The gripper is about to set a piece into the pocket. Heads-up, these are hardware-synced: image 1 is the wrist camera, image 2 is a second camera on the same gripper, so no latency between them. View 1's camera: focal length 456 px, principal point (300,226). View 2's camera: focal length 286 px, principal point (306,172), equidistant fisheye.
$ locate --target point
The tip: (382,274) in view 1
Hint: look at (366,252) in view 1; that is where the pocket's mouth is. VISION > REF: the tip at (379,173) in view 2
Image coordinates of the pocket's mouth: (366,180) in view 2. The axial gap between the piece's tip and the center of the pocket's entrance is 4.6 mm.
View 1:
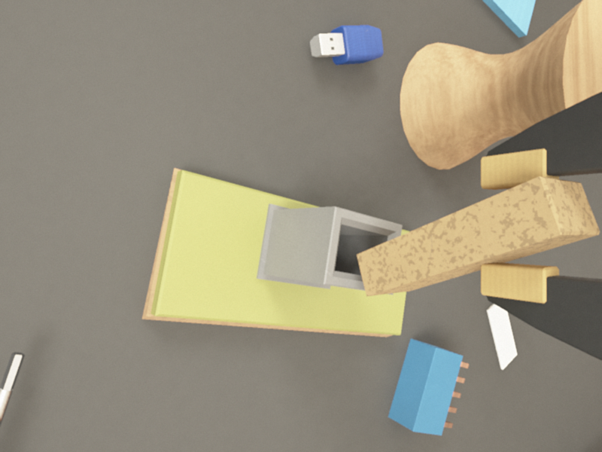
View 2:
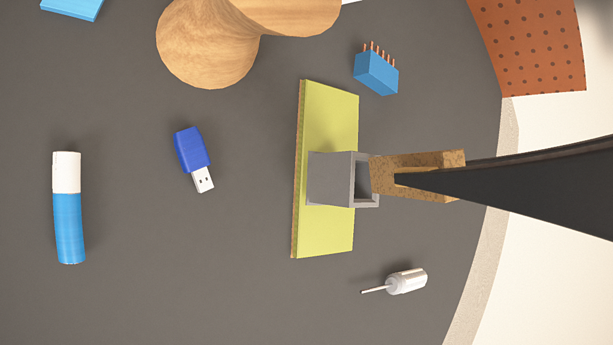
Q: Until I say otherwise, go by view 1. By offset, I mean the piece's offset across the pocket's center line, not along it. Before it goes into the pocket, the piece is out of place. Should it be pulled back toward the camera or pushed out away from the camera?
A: Pulled back
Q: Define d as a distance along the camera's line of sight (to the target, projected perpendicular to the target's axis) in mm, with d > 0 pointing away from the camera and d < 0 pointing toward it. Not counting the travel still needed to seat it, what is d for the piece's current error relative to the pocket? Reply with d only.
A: 3.6
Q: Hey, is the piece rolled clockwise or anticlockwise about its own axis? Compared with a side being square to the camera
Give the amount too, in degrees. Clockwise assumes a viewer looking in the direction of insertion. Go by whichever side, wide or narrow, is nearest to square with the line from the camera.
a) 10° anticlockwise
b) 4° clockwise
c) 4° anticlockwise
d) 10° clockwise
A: d
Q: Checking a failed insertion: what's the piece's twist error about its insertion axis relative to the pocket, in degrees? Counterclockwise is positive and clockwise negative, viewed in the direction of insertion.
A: 11°
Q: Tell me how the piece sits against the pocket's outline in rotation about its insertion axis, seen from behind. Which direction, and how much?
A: Counterclockwise, 11 degrees
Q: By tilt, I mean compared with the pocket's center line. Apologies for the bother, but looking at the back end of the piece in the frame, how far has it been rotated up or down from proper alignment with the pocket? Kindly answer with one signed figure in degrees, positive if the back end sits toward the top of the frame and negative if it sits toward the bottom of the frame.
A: +19°
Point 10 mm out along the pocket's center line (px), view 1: (388,254)
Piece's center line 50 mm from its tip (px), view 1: (524,223)
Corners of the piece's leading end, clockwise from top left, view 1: (357,257), (396,255), (405,290), (366,294)
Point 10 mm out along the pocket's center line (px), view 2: (379,180)
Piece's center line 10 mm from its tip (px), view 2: (388,174)
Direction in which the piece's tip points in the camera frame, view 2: [-0.27, 0.00, 0.96]
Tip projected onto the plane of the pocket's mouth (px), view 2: (373,173)
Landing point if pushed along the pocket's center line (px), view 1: (372,272)
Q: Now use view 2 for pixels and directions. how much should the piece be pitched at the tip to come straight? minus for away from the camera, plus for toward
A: +19°
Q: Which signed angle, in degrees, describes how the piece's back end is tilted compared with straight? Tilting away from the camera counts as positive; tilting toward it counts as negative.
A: -19°
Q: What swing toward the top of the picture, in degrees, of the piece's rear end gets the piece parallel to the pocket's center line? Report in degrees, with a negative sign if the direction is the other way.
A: 1
